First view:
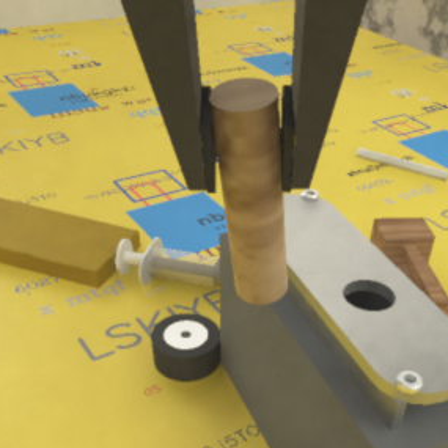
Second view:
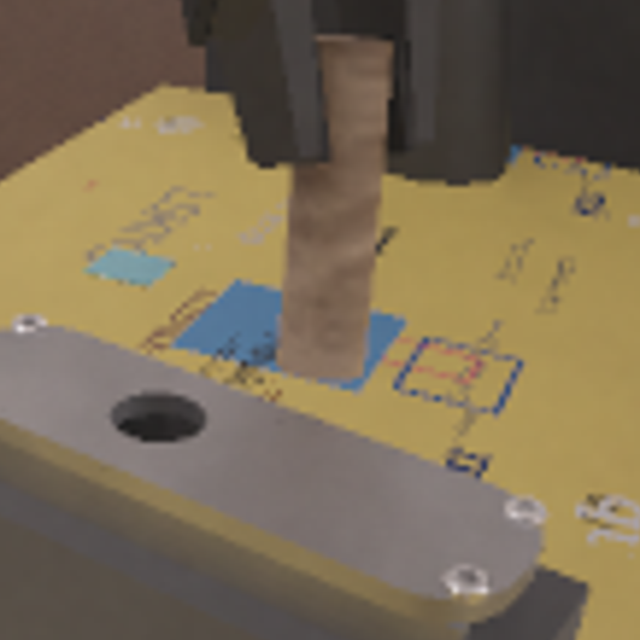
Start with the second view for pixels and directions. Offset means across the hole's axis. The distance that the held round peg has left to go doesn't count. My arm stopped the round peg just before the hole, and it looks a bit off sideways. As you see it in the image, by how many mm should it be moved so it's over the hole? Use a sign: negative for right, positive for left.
+27 mm

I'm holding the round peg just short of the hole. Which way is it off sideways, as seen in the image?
Right.

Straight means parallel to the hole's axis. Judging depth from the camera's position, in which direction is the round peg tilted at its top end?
Away from the camera's position

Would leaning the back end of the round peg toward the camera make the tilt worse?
No

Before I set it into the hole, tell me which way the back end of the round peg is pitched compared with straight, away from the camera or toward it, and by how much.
Away from the camera by 9.8°

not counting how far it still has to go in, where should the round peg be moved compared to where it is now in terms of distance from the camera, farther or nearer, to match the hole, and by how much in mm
nearer, 19 mm

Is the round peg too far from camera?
Yes
